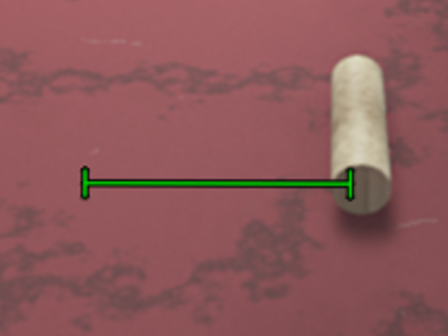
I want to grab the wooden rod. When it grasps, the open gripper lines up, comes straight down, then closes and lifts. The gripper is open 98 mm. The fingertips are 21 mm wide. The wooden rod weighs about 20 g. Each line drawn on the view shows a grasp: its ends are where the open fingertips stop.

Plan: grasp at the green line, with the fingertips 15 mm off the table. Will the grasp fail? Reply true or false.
true
